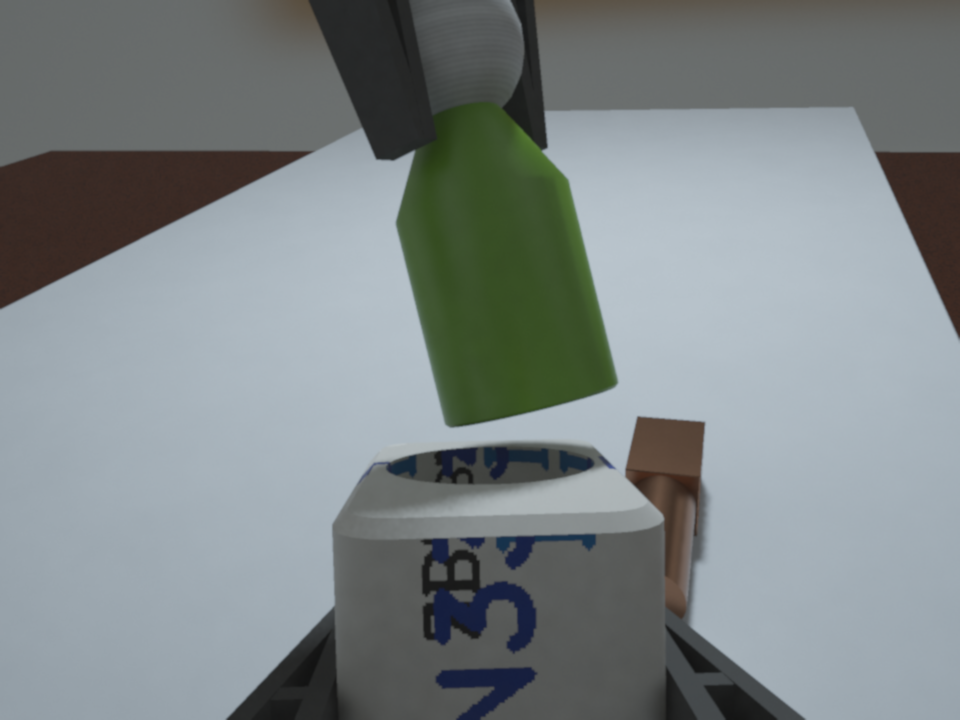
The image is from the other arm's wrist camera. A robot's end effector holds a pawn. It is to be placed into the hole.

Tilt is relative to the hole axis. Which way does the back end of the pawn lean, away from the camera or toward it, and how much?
Away from the camera, 3 degrees.
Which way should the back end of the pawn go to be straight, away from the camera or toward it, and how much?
Toward the camera, 3 degrees.
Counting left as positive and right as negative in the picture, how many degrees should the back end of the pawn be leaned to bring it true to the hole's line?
-13°
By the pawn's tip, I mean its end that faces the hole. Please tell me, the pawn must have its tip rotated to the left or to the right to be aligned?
To the left.
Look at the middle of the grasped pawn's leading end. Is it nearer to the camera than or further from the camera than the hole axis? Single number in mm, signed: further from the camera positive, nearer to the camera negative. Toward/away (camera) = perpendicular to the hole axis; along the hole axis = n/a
8.4
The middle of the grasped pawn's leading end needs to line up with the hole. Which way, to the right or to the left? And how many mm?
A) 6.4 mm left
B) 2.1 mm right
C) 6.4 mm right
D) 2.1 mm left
A
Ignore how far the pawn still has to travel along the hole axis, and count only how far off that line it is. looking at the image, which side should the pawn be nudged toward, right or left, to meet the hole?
left
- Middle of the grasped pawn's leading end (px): [532, 406]
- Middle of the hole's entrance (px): [490, 463]
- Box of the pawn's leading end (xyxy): [449, 385, 616, 427]
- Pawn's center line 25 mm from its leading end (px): [492, 247]
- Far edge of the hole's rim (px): [492, 446]
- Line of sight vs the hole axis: 80°
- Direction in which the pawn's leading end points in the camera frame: [0.24, 0.97, 0.00]
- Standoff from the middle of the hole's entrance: 7.1 mm
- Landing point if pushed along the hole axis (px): [532, 452]
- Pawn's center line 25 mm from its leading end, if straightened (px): [528, 241]
